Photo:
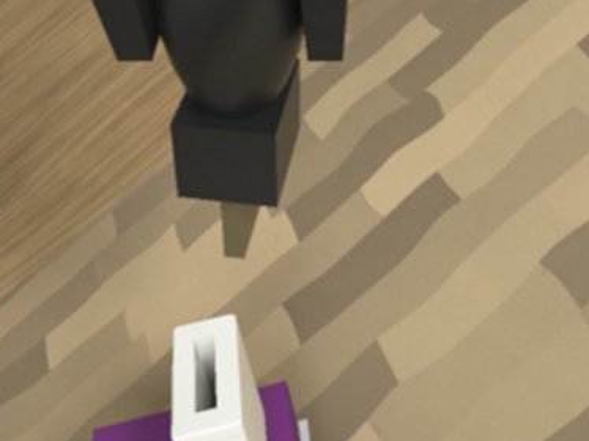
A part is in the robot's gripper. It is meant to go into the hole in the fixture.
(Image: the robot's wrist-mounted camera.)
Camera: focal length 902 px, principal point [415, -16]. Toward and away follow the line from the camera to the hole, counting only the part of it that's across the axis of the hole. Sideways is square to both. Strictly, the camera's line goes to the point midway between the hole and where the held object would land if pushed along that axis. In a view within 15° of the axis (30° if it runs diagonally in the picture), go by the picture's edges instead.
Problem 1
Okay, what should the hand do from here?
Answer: Swing the part's rear end 8° to the left and 5° further from the camera, pivoting on its leading end. Roll it 17° anticlockwise, as seen from its rear end. Shift the part 0.0151 m to the left and 0.0034 m nearer to the camera. Then guide it straight in.

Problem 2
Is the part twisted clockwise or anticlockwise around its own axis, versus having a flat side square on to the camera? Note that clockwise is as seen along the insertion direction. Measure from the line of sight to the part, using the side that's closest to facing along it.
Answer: clockwise

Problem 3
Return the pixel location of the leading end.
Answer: [245, 224]

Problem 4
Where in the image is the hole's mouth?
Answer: [205, 372]

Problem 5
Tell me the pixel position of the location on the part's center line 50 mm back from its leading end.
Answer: [234, 8]

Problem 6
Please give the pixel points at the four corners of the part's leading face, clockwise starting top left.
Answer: [246, 193], [263, 195], [244, 259], [225, 257]

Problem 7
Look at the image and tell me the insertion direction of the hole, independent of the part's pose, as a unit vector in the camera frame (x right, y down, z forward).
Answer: [0.09, 0.85, 0.52]

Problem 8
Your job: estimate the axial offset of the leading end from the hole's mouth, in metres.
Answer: 0.0306 m

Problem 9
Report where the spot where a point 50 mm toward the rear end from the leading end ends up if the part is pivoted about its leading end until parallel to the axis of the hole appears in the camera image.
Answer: [186, 4]

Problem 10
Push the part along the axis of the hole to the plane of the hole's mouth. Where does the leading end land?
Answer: [273, 329]
